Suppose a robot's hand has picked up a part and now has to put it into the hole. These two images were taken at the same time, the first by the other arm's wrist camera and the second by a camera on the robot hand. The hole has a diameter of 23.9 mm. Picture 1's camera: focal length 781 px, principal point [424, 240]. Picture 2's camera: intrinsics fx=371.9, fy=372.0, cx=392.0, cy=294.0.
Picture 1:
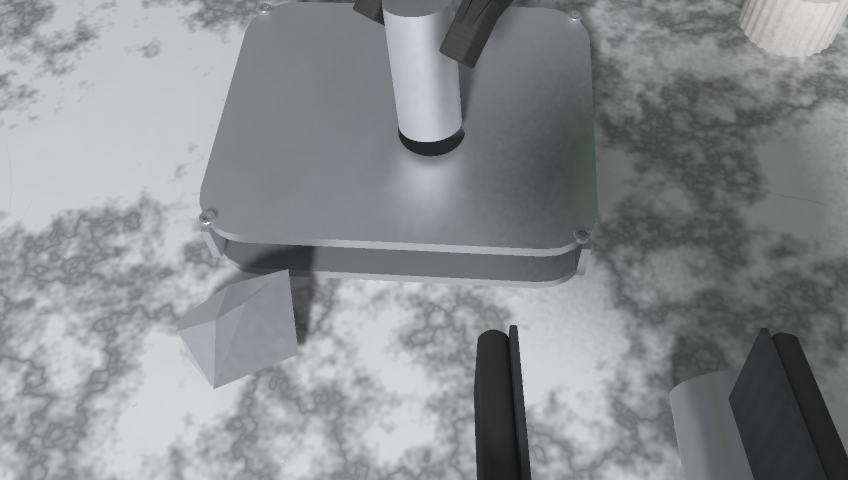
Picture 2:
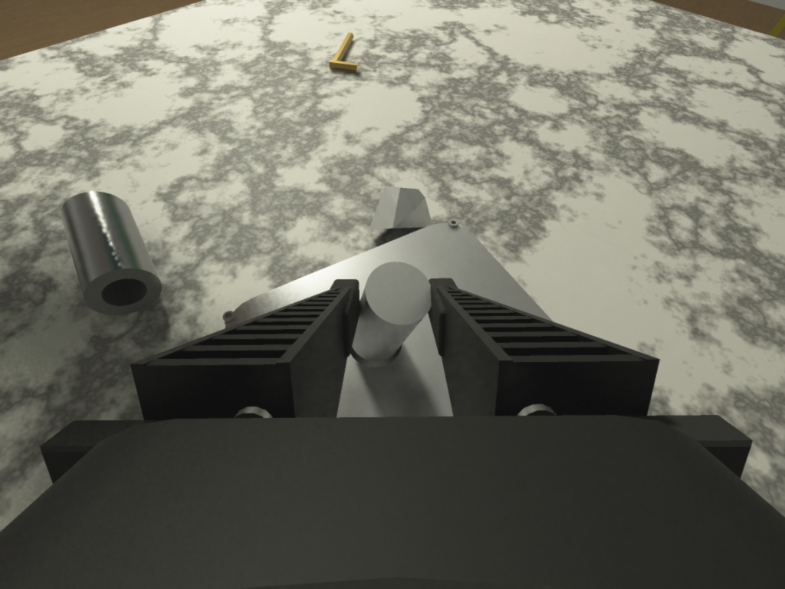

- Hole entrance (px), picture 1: [431, 129]
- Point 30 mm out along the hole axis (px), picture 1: [428, 68]
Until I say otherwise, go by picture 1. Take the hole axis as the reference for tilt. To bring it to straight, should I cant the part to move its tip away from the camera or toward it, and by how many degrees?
Tip away from the camera, 14°
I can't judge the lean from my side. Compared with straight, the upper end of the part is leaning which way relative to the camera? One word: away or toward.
away
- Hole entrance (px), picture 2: [375, 341]
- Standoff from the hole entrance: 4.1 mm
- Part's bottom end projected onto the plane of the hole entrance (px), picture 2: [375, 340]
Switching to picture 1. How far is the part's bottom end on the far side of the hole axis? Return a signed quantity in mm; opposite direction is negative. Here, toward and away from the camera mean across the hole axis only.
-0.4
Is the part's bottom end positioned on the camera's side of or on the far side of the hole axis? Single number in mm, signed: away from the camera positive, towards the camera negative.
-0.4
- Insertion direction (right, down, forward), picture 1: [0.04, 0.54, 0.84]
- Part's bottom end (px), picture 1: [430, 122]
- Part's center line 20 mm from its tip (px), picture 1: [425, 73]
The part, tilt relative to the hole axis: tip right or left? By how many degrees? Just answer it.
Right, 3 deg
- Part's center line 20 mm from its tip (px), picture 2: [384, 320]
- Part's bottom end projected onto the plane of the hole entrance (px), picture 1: [430, 130]
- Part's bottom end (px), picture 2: [375, 336]
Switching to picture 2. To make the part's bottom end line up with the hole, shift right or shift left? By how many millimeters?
Left, 0.1 mm
